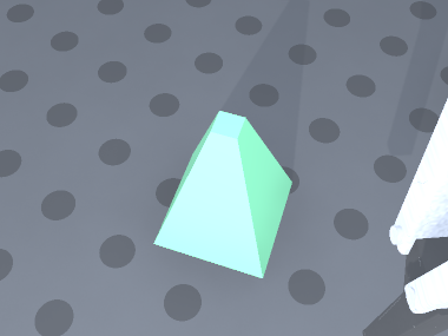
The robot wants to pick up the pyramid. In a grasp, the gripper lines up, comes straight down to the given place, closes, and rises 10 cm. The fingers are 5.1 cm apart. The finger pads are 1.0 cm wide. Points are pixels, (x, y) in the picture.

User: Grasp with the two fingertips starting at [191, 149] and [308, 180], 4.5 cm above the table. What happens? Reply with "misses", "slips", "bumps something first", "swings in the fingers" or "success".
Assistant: success
